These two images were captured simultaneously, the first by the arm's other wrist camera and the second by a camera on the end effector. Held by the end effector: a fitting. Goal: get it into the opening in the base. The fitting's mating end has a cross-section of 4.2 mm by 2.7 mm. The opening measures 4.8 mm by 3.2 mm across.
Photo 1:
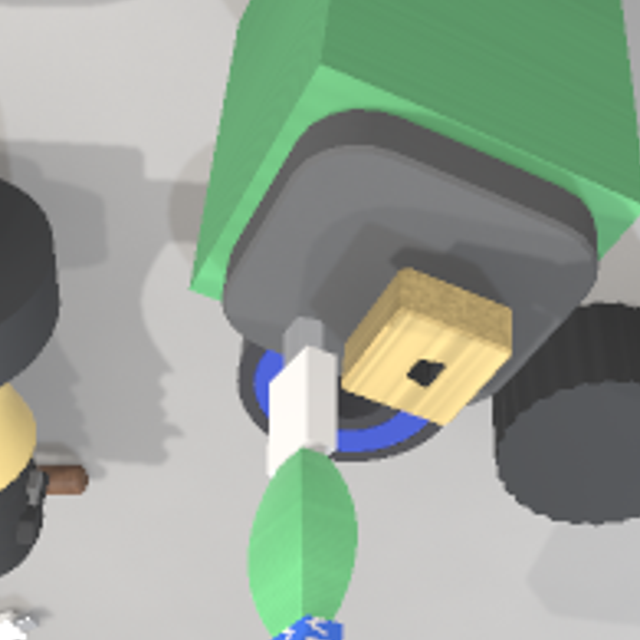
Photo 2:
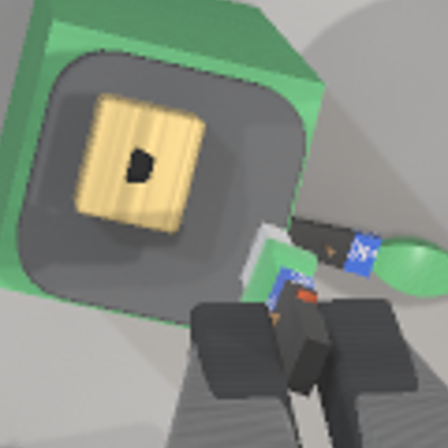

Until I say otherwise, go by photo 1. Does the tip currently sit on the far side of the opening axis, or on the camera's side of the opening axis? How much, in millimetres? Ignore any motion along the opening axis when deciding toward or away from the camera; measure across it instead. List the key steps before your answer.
Tip at (301, 327), opening at (424, 372)
Gap along the axis ≈ 5.5 mm
Pushed straight in, it lands at (307, 287)
Its miss has a component of 73.5 px towards the camera
Scale that way ≈ 6.2 px/mm
Offset = 73.5 / 6.2 = 11.9 mm
Answer: 11.9 mm to the camera's side
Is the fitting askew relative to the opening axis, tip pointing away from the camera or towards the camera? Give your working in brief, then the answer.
Tip at (301, 327)
30 mm back along its center line: (301, 597)
If it were straight, that would be at (267, 586)
The difference has a component of 9.3 px away from the camera
At about 5.66 px/mm, that's 9.3 / 5.66 = 1.6 mm
Its back end leans asin(1.6 / 30) = 3° that way, so its tip points towards the camera
Answer: towards
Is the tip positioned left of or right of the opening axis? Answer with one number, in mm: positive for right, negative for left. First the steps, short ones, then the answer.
Tip at (301, 327), opening at (424, 372)
Gap along the axis ≈ 5.5 mm
Pushed straight in, it lands at (307, 287)
Its miss has a component of 124.6 px left
Scale that way ≈ 9.38 px/mm
Offset = 124.6 / 9.38 = 13.3 mm
Answer: -13.3
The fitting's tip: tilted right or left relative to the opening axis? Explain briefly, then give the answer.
Tip at (301, 327)
30 mm back along its center line: (301, 597)
If it were straight, that would be at (267, 586)
The difference has a component of 34.5 px right
At about 11.37 px/mm, that's 34.5 / 11.37 = 3.0 mm
Its back end leans asin(3.0 / 30) = 6° that way, so its tip points left
Answer: left
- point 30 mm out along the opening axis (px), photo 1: (409, 612)
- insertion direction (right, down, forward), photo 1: [0.10, -0.78, 0.62]
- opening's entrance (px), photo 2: (140, 166)
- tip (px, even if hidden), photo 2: (260, 245)
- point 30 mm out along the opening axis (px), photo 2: (168, 214)
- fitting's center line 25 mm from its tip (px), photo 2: (276, 287)
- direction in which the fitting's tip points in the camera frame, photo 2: [0.05, 0.04, 1.00]
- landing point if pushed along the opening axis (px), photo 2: (253, 236)
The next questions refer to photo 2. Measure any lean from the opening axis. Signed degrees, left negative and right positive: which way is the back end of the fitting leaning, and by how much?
-6°
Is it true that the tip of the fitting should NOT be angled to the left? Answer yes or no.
no
